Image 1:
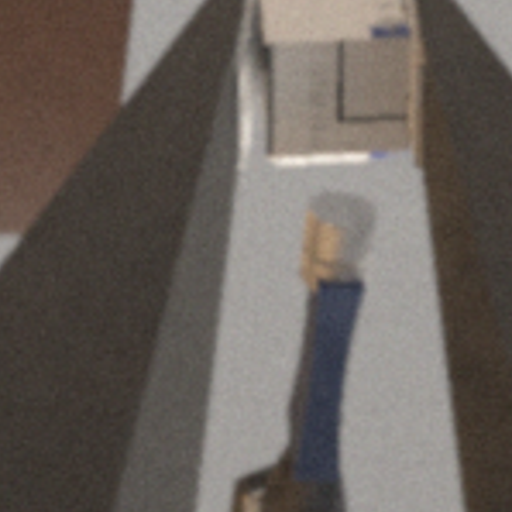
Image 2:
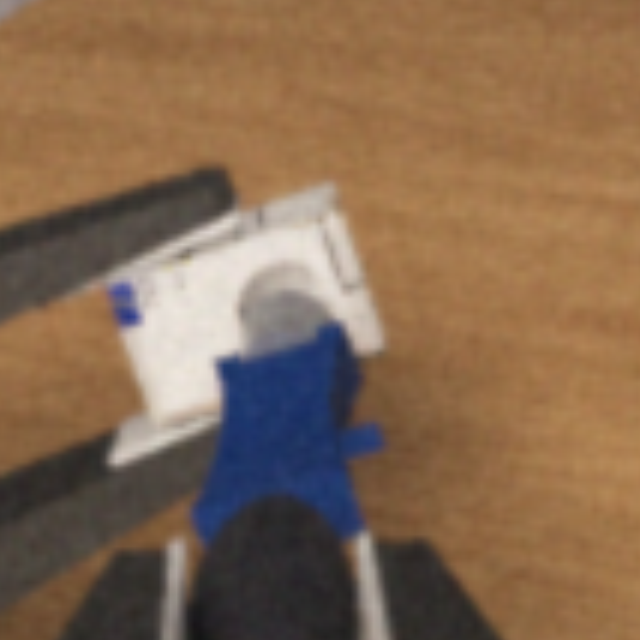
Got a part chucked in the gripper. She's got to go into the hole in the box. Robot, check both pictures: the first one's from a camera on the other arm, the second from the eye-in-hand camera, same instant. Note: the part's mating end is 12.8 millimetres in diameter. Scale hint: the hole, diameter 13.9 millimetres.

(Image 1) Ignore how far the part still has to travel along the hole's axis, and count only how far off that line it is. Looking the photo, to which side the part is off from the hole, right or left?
Right
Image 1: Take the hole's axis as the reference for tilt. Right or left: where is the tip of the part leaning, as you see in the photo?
right
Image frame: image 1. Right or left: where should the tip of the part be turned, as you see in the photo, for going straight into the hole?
left
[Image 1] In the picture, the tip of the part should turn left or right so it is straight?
left
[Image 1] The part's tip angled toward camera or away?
away
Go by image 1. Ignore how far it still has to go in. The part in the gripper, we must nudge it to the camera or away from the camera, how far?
To the camera, 1.4 mm.
